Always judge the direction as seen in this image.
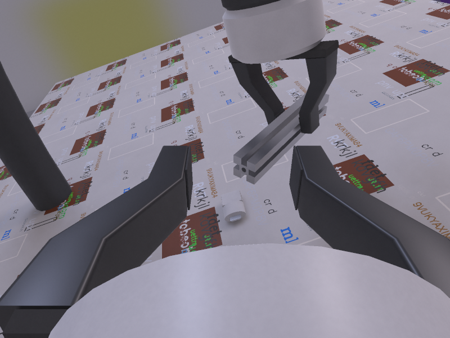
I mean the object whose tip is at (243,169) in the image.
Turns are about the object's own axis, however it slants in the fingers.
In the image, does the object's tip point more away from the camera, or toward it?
Toward
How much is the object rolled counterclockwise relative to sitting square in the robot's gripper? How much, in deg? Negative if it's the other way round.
-18
